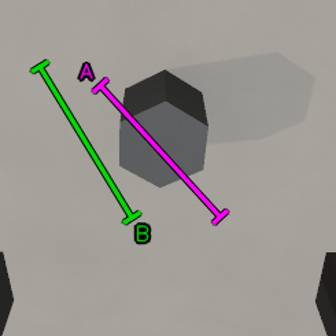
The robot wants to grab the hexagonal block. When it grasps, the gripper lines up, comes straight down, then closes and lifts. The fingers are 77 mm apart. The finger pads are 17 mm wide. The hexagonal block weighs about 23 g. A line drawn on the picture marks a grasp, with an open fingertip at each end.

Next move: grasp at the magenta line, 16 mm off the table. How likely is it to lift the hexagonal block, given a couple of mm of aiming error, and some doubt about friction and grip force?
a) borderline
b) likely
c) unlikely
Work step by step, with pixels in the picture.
Open fingertips: (100, 85) and (220, 217)
Way in: clear.
The fingers overlap it by 14 mm from their tips.
Width at the pads: 31 mm
Once gripped, the pads press on it head-on.
Weight: about 23 g
Center of mass: (162, 127), 7 mm horizontally from the middle of where it's gripped
The pads can hold that.
Answer: b
